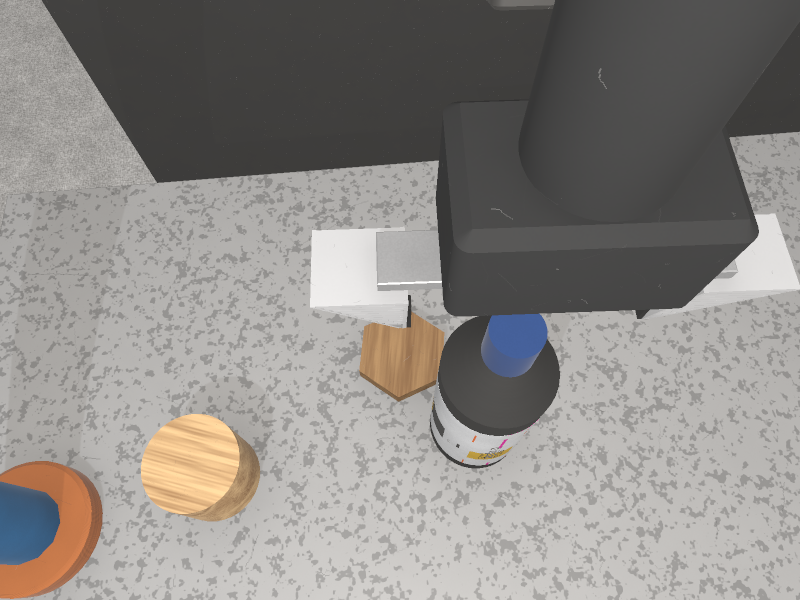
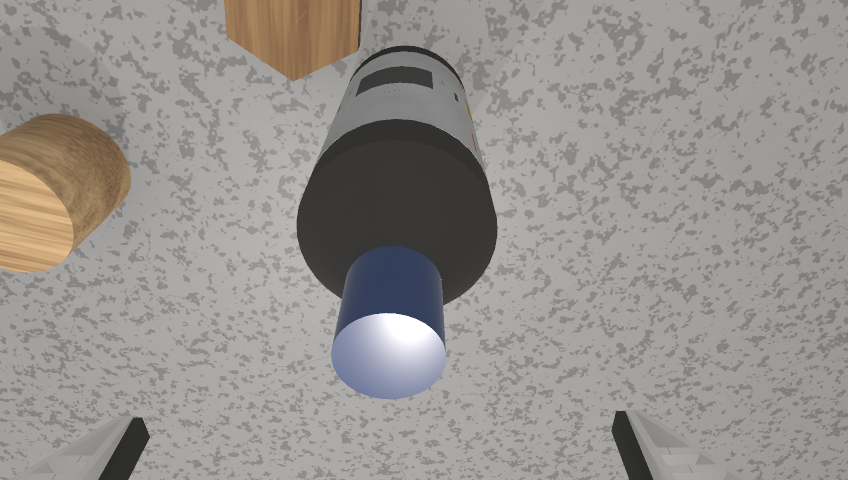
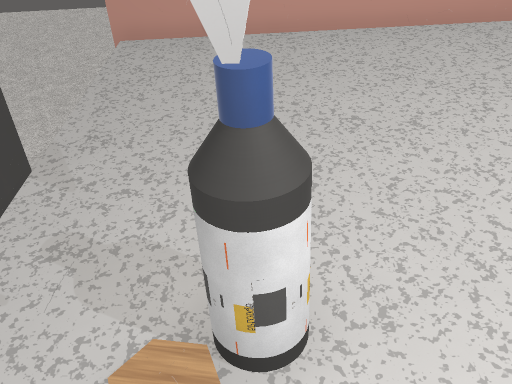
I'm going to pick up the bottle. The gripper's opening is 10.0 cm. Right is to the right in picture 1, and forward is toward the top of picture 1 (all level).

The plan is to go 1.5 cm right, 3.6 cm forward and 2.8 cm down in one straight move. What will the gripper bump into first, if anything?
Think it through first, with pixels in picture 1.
Path of the gripper's tip: (523, 317) to (535, 272)
Height above the table: 21.6 cm to 18.8 cm
Nothing is in the way.
Answer: Nothing
